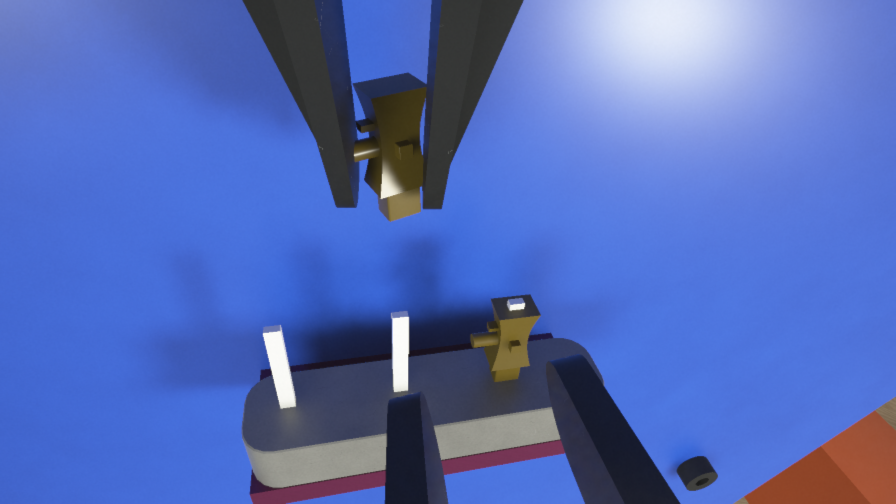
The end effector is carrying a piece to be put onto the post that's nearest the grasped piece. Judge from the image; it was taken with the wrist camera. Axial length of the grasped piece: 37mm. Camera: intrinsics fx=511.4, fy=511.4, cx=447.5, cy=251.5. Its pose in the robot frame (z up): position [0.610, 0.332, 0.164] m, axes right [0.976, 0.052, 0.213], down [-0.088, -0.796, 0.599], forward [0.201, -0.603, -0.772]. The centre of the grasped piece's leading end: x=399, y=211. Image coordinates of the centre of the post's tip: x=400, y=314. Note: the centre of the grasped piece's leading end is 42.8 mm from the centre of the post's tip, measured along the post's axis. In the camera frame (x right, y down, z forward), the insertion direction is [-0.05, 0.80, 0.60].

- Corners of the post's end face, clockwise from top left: x=391, y=312, x=407, y=310, x=408, y=316, x=392, y=318
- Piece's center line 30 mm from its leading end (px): x=392, y=111
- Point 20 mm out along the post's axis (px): x=399, y=269
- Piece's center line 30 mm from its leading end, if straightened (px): x=399, y=110
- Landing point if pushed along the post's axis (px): x=400, y=318

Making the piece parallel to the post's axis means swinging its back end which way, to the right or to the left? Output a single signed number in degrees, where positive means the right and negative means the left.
3

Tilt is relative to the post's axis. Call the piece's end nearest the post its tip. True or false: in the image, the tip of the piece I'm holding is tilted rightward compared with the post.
True

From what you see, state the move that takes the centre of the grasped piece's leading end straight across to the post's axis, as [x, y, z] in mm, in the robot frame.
[0.1, 0.0, -1.6]

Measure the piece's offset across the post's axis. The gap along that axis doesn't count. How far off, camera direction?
1.6 mm too close to the camera.

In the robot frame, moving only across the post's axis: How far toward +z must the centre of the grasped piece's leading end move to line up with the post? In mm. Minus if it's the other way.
-1.6

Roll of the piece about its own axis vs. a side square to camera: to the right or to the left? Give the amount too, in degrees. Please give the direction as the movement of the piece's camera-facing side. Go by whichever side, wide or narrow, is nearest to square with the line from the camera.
Right, 24 degrees

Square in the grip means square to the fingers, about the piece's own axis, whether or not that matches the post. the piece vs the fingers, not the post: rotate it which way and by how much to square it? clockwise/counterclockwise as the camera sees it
clockwise, 27°

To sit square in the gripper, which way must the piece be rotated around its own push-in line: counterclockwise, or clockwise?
It must be rotated clockwise, by 27 degrees.

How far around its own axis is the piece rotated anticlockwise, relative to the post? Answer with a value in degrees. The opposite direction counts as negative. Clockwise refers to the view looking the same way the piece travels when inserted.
18

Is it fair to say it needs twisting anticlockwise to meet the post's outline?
No

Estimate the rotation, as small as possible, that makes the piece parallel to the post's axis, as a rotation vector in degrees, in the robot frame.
[0, 0, -3]
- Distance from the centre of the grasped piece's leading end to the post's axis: 1.6 mm
